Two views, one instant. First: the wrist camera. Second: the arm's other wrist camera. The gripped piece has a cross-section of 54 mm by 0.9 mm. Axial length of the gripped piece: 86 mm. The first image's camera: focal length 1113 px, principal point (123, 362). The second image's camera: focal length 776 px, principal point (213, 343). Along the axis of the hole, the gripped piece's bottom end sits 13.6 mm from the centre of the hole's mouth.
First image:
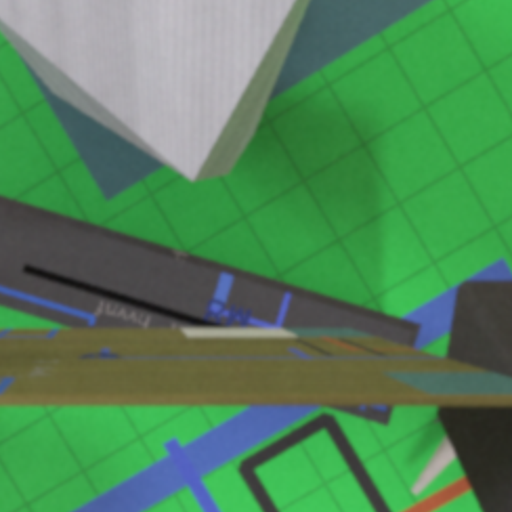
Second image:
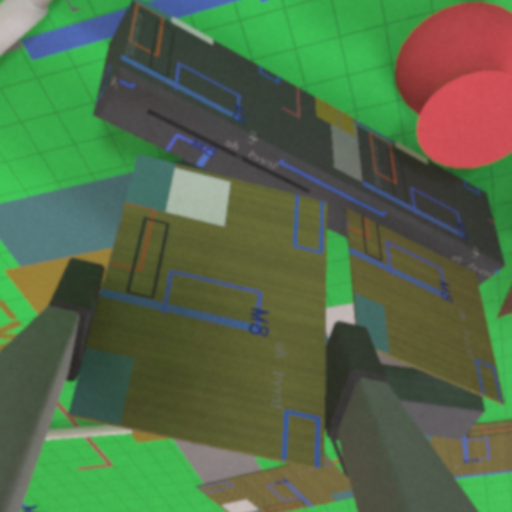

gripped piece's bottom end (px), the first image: (174, 330)
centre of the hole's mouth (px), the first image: (177, 315)
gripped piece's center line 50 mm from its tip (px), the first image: (195, 359)
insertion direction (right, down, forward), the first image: [0.06, -0.07, 1.00]
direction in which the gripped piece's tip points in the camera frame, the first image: [0.00, -0.09, 1.00]
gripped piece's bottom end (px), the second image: (233, 179)
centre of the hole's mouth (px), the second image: (232, 153)
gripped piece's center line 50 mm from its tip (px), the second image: (215, 313)
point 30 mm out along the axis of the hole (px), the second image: (229, 226)
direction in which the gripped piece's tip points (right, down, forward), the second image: [0.10, -0.76, 0.64]
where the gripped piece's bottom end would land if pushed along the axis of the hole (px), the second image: (234, 148)
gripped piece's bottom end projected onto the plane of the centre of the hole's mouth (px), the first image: (176, 327)
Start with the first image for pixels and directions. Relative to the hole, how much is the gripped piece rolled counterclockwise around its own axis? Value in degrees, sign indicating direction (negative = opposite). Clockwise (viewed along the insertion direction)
17
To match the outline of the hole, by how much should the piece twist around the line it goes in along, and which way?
Clockwise, 17°.
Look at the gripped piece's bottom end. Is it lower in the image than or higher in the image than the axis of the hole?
lower
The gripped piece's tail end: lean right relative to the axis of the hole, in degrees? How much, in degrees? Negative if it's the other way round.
4
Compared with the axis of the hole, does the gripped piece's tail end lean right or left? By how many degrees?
right, 4°
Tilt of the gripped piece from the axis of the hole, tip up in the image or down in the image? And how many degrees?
up, 1°
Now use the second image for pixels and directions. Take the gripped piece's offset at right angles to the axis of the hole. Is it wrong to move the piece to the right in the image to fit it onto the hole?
Yes
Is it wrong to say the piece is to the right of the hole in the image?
No
